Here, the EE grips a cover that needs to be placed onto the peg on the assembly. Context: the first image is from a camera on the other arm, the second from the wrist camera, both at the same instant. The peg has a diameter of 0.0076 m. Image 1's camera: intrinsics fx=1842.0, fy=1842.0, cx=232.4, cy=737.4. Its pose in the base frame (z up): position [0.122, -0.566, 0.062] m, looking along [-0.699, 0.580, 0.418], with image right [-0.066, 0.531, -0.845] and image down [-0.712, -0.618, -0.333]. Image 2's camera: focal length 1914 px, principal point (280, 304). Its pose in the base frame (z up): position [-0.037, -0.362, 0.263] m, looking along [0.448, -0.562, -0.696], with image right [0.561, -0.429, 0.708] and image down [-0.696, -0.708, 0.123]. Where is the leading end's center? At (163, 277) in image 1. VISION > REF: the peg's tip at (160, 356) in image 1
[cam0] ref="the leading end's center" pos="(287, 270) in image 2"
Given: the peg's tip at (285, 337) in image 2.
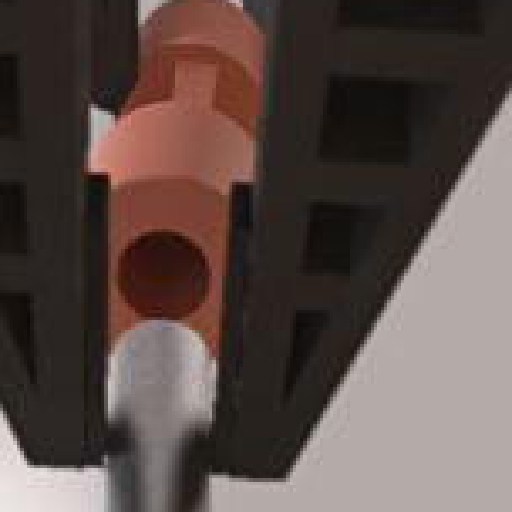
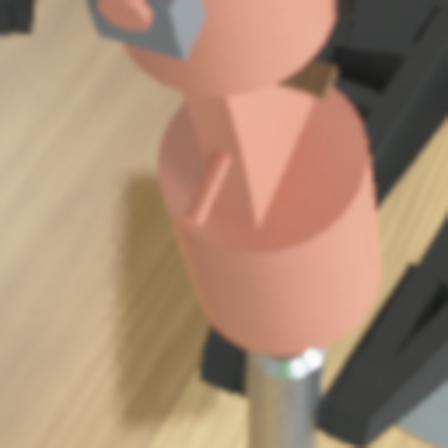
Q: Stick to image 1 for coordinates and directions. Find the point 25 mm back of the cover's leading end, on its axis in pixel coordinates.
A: (179, 181)
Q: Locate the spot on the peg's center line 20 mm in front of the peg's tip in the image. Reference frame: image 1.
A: (163, 232)
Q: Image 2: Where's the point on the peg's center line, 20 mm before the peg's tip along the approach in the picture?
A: (289, 223)
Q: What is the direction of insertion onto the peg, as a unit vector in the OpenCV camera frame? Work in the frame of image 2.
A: [-0.01, 0.51, 0.86]
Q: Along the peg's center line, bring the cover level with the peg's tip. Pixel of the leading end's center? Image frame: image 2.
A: (285, 337)
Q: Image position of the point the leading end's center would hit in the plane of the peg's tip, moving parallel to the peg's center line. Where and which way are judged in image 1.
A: (161, 355)
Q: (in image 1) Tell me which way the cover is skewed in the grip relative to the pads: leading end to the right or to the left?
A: left
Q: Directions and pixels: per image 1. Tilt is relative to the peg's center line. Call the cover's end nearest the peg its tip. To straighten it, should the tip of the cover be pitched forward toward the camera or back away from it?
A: The tip should be pitched back away from the camera.
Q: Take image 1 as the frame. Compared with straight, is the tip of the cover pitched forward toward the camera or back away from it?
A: The tip is pitched forward toward the camera.
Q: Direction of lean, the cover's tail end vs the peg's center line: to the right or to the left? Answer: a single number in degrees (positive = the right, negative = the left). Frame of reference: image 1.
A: +3
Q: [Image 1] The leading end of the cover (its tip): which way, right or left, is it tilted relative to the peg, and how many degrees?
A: Left, 3°
